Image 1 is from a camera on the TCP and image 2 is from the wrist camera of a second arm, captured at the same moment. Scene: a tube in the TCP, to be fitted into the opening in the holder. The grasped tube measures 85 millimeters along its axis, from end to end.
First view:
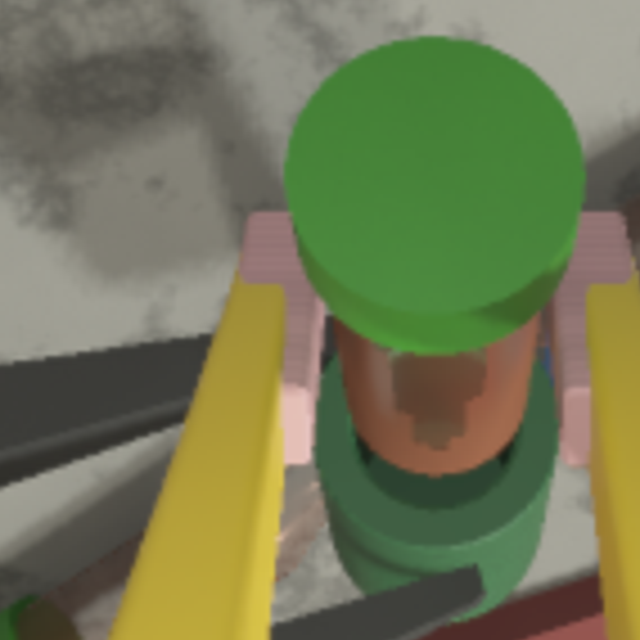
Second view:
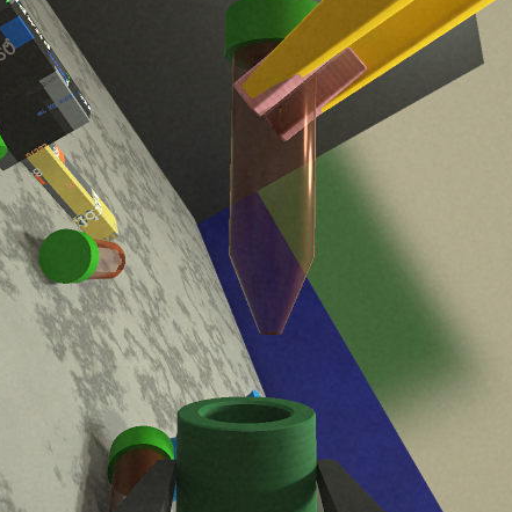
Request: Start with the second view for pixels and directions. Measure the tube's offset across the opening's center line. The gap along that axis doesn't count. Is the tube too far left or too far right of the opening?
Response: right
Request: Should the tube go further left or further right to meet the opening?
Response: left
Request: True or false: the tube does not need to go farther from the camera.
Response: False
